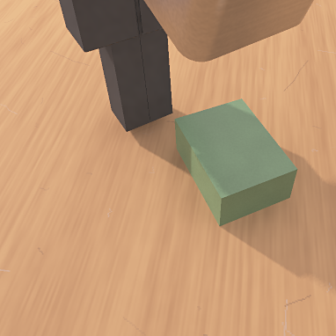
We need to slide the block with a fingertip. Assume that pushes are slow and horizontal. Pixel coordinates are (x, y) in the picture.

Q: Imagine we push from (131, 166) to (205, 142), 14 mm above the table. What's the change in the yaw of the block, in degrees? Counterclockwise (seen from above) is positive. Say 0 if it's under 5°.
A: -16
